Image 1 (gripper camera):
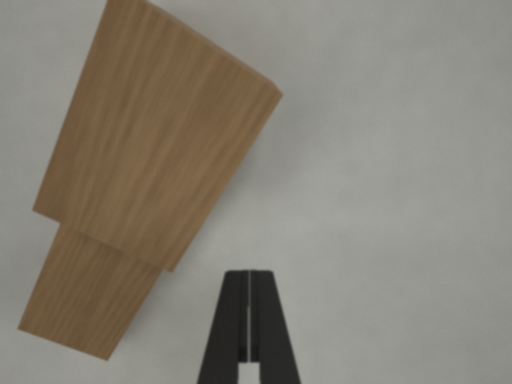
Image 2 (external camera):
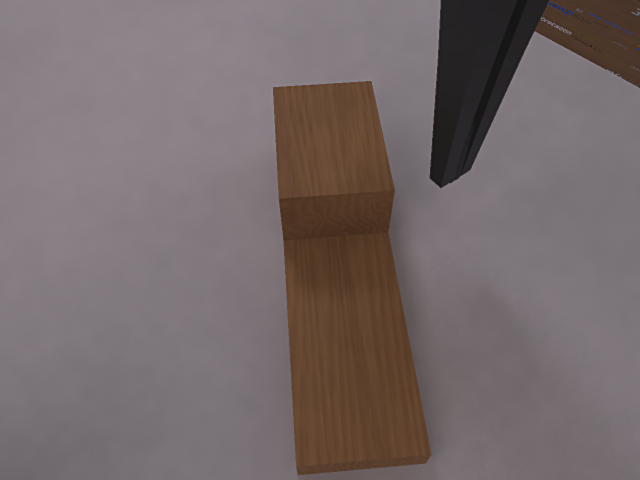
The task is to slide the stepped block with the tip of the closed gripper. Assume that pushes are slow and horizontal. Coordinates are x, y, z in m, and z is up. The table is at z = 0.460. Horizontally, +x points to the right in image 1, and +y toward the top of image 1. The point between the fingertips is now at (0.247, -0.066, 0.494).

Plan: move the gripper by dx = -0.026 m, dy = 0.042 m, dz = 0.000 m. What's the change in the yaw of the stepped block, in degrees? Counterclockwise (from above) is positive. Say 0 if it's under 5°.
21
